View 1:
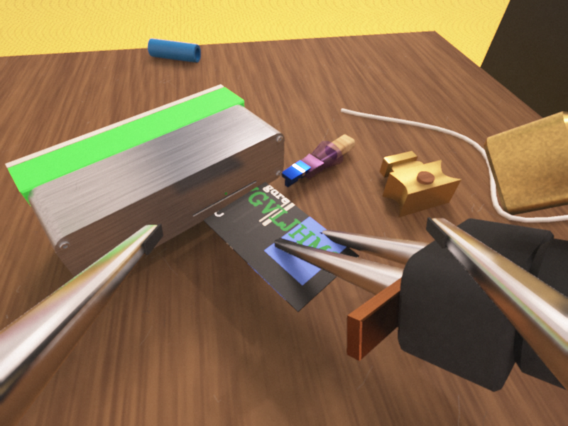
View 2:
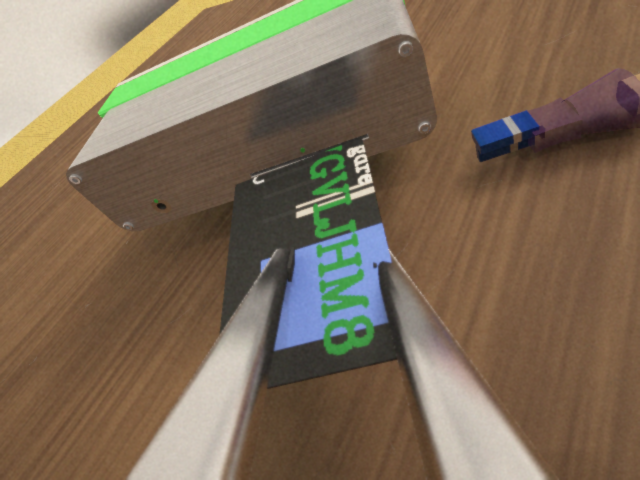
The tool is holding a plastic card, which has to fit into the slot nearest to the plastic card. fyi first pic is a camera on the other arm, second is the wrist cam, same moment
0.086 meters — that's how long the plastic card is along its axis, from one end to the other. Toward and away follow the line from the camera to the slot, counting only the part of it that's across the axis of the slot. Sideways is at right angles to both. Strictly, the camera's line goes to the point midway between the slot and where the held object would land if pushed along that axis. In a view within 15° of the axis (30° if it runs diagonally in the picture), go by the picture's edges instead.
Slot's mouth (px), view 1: (226, 197)
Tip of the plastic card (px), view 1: (236, 200)
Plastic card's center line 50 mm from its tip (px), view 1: (287, 244)
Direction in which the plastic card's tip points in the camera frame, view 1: [-0.69, -0.57, 0.44]
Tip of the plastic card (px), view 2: (296, 162)
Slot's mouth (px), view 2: (306, 156)
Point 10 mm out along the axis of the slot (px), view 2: (305, 171)
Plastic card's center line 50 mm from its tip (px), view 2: (301, 264)
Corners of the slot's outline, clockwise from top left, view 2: (251, 174), (365, 135), (366, 138), (253, 176)
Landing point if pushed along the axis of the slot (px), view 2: (297, 142)
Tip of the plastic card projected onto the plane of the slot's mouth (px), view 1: (224, 189)
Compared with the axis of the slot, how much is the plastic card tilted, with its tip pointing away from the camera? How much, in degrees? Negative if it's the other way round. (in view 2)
-1
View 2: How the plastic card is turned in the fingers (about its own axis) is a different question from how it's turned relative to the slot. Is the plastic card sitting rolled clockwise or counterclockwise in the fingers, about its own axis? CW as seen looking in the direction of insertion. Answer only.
Counterclockwise
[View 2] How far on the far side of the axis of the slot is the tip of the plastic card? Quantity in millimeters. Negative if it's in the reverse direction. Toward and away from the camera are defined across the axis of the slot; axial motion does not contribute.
-6.9
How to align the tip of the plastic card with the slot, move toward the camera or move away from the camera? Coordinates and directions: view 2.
Away
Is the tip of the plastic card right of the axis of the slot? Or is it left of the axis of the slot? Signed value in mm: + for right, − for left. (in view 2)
-3.9
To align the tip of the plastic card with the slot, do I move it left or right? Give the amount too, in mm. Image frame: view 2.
Right, 3.9 mm
